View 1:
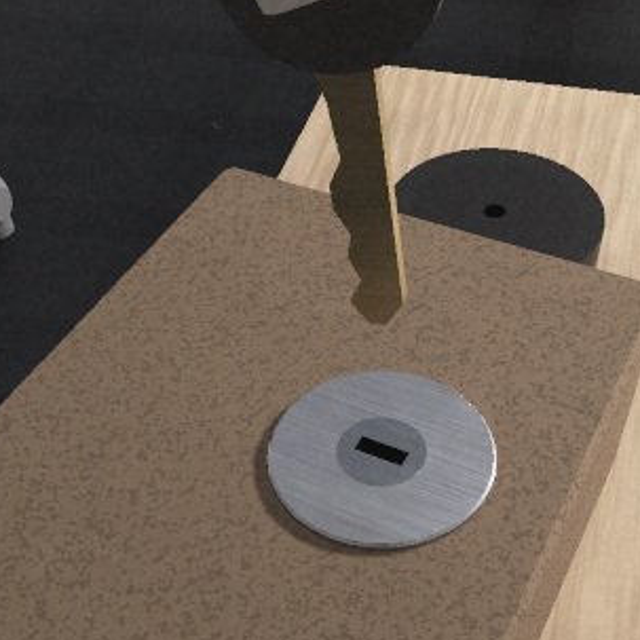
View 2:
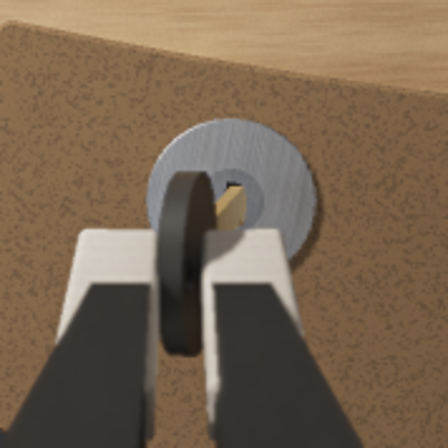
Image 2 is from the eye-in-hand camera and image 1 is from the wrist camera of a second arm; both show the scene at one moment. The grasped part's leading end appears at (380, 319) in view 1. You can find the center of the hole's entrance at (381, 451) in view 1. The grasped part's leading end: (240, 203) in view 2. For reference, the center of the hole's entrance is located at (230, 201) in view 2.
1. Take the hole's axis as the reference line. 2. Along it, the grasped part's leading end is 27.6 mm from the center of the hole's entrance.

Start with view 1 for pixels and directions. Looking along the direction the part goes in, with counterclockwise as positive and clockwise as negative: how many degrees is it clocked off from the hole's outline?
10°

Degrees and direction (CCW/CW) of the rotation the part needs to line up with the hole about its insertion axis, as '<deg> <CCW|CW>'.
10 CW

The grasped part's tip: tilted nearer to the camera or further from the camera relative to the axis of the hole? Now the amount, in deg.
8 degrees nearer

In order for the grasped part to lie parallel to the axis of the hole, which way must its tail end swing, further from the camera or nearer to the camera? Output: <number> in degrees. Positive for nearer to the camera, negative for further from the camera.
8

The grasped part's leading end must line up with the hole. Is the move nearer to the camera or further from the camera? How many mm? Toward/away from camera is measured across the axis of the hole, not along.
3 mm further

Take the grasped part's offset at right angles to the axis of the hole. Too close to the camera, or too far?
Too close.

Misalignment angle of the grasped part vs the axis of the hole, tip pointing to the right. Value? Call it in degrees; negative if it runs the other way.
7

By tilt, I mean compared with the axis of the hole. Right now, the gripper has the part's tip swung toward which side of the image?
Right
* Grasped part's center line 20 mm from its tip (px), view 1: (356, 157)
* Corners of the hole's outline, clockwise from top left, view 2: (227, 181), (241, 183), (233, 221), (219, 218)
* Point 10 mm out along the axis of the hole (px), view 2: (227, 203)
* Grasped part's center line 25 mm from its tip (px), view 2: (212, 236)
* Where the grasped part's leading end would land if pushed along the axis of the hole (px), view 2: (247, 198)
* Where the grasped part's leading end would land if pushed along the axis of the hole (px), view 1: (379, 469)

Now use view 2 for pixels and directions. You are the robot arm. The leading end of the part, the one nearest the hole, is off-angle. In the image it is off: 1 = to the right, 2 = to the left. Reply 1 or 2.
1

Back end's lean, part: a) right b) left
b
